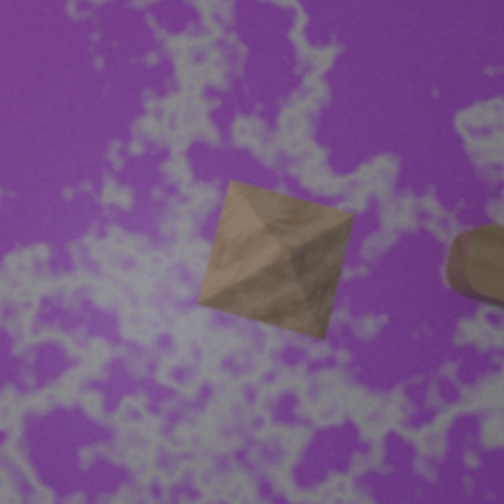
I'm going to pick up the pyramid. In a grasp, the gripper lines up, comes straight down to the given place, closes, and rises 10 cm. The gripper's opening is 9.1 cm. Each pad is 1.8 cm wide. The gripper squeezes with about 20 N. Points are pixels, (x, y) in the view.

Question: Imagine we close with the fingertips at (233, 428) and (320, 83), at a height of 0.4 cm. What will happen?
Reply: It slips out of the fingers as they lift.
